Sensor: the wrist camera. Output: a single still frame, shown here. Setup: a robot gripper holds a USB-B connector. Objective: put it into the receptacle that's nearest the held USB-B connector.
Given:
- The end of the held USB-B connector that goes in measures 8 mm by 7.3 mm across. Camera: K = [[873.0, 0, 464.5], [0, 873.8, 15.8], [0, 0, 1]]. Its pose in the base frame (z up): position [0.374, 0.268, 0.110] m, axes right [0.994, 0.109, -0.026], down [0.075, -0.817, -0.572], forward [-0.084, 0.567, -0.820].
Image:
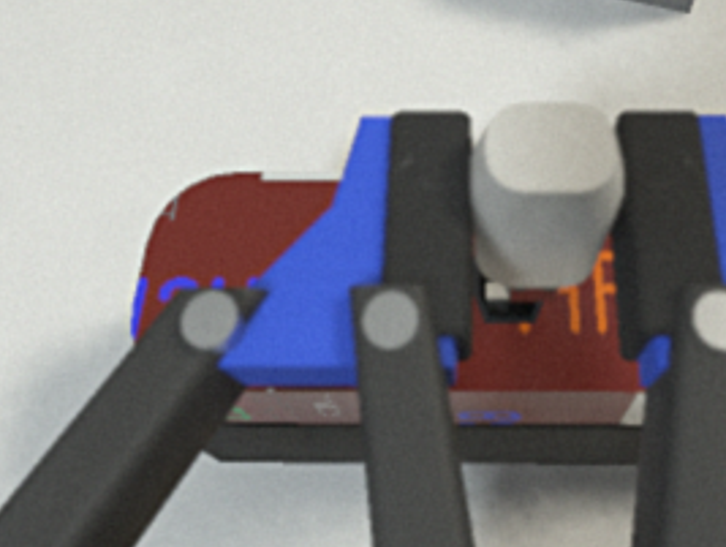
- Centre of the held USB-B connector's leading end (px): (531, 271)
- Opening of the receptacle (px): (509, 288)
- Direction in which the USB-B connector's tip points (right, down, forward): [0.02, 0.52, 0.85]
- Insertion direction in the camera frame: [0.03, 0.57, 0.82]
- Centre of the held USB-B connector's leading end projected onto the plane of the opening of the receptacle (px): (527, 303)
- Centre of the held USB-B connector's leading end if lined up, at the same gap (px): (511, 255)
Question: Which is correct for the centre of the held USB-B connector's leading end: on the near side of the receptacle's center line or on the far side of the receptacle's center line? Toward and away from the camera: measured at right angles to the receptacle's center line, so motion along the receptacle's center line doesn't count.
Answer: Near side
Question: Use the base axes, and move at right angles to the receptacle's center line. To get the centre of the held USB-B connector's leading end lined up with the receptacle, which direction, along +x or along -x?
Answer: -x
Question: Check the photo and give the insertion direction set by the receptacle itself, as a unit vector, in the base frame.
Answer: [0.00, 0.00, -1.00]
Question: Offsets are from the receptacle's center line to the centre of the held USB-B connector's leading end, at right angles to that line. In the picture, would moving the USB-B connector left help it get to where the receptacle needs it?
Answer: Yes
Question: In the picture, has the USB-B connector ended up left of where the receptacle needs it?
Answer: No
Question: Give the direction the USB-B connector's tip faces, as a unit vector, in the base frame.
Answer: [-0.01, 0.06, -1.00]
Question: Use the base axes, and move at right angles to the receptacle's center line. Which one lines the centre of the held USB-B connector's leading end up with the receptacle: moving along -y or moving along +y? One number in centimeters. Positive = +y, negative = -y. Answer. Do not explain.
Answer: 0.18
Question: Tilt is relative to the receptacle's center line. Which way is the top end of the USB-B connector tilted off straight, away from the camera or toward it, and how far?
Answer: Toward the camera, 3 degrees
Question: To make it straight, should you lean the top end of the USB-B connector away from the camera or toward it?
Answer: away
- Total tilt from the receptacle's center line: 3°
